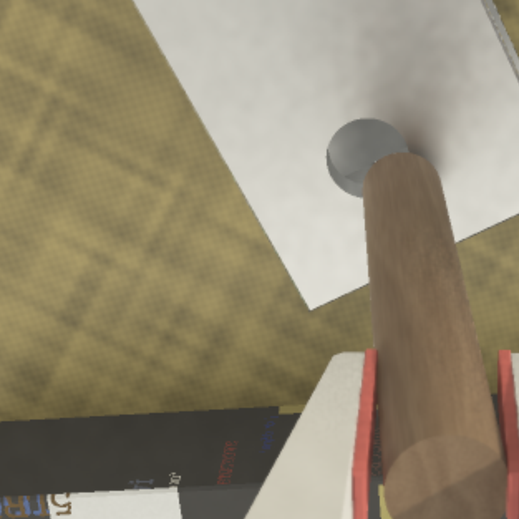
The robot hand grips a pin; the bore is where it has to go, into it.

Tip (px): (402, 190)
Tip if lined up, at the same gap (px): (367, 162)

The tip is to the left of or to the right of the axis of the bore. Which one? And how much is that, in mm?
Right, 4.9 mm

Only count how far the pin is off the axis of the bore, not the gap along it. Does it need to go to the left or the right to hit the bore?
left
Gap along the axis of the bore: 1.5 mm
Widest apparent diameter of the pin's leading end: 80 px
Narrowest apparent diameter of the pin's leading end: 75 px

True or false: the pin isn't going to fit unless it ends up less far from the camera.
True

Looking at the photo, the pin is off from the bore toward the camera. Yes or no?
No

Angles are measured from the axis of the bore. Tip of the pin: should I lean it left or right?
Right.

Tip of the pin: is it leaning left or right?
Left.
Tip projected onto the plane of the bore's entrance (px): (402, 187)
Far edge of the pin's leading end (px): (401, 228)
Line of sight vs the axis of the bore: 17 degrees
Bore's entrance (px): (367, 158)
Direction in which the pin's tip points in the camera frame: [-0.05, -0.44, 0.90]
